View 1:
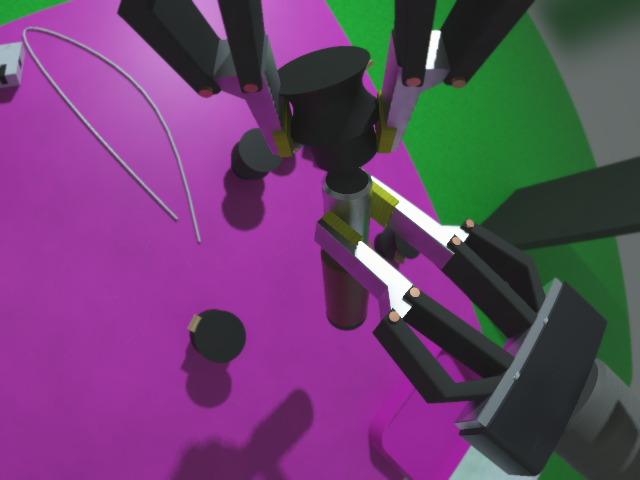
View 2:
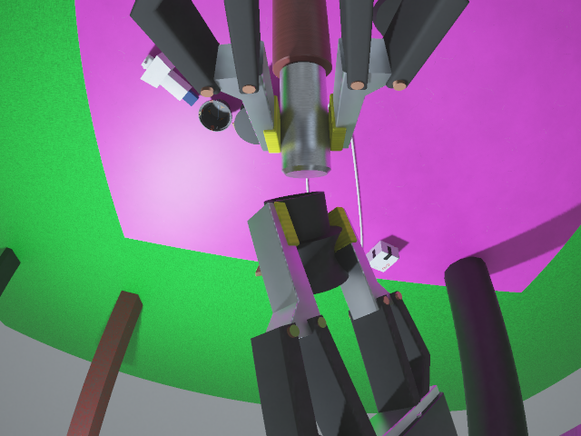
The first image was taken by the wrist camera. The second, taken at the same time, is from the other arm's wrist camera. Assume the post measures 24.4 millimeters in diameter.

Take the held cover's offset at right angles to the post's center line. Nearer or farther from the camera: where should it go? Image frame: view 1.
nearer
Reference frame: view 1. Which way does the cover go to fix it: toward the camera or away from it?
Toward the camera, 8.9 mm.
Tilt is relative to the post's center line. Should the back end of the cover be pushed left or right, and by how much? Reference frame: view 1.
Right, 14°
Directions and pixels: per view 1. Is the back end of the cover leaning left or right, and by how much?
Left, 14°
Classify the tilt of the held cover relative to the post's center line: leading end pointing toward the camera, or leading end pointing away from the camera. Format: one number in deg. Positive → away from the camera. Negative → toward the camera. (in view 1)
-1
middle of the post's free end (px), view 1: (347, 179)
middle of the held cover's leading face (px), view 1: (346, 151)
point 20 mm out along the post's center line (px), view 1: (346, 145)
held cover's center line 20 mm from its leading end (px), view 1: (334, 116)
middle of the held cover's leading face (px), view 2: (293, 196)
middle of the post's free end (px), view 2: (306, 174)
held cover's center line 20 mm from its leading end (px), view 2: (300, 235)
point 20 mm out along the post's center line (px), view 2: (307, 215)
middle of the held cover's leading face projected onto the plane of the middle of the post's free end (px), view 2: (293, 177)
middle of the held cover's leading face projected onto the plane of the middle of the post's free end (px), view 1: (346, 166)
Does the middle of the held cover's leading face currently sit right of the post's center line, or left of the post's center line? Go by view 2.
left
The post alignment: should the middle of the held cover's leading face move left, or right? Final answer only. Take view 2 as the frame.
right
